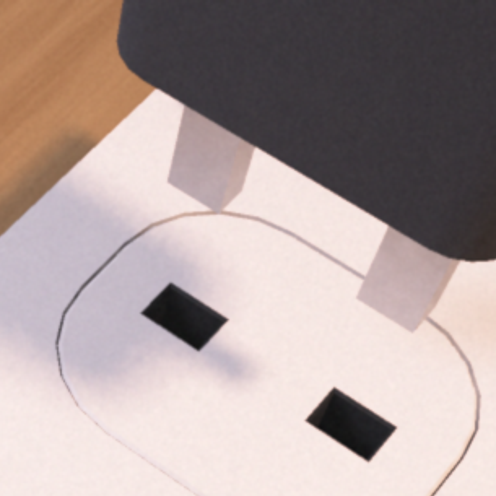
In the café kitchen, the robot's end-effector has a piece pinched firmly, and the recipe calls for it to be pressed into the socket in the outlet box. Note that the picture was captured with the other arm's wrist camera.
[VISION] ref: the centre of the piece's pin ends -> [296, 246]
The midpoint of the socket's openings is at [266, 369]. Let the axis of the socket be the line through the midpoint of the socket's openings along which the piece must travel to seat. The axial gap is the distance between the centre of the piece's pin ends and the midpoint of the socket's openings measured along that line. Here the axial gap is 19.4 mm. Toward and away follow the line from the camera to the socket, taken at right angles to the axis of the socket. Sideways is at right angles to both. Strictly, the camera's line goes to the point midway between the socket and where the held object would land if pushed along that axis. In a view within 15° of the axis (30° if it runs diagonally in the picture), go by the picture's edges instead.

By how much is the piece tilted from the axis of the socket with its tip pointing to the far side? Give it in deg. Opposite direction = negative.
0.0
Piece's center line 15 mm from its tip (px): [338, 132]
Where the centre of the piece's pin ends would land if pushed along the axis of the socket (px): [252, 363]
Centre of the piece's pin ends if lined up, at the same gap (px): [311, 252]
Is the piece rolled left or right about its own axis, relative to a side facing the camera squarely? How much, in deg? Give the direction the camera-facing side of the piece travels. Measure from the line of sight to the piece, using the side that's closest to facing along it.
18.0° left
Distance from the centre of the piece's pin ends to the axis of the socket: 1.6 mm
